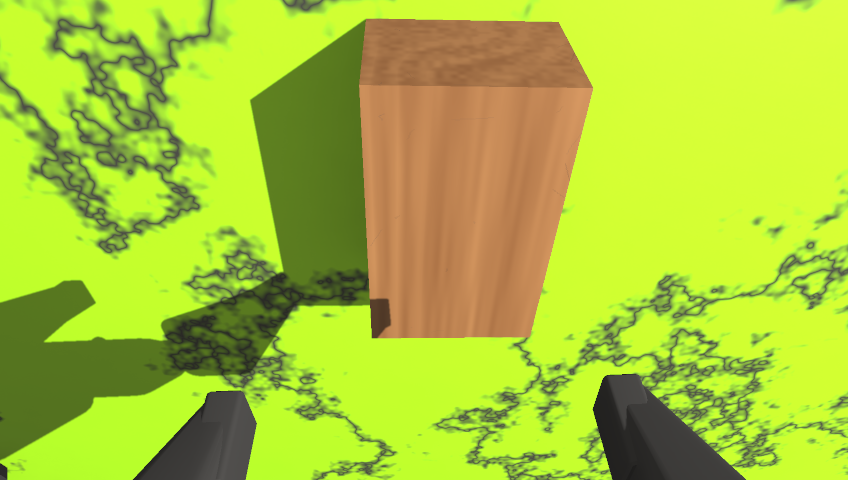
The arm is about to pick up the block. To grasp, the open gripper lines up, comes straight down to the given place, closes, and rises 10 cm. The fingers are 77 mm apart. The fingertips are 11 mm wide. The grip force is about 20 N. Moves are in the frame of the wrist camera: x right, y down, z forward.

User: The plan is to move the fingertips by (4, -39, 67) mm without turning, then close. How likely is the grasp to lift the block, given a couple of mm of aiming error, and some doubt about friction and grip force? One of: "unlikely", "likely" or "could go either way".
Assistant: likely

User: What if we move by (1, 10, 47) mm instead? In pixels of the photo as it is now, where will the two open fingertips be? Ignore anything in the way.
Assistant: (301, 394) and (552, 383)

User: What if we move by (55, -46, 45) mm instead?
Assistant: (478, 208) and (731, 198)

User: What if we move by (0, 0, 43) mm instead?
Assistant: (295, 364) and (552, 353)

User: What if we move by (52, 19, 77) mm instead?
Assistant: (461, 396) and (675, 387)
